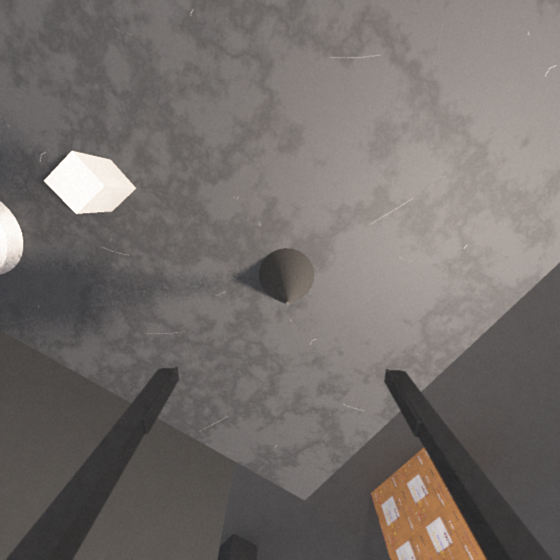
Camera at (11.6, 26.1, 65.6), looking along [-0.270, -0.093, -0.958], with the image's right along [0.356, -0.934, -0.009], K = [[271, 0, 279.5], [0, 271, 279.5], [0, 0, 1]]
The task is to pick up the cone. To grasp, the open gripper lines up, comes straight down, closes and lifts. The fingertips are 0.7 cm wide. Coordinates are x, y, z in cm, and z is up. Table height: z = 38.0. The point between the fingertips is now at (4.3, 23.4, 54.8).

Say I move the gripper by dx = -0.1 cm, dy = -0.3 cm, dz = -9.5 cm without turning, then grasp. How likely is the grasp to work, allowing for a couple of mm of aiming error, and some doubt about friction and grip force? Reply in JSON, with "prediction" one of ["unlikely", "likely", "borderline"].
{"prediction": "borderline"}

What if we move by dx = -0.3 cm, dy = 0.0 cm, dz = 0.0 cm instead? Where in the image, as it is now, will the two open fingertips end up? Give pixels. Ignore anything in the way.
(177, 378) and (381, 380)

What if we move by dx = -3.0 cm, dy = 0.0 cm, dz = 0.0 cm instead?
(163, 422) and (356, 424)

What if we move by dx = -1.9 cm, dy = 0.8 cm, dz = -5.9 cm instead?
(191, 338) and (329, 340)

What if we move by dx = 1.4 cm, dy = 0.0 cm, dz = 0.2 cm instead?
(185, 350) and (400, 352)
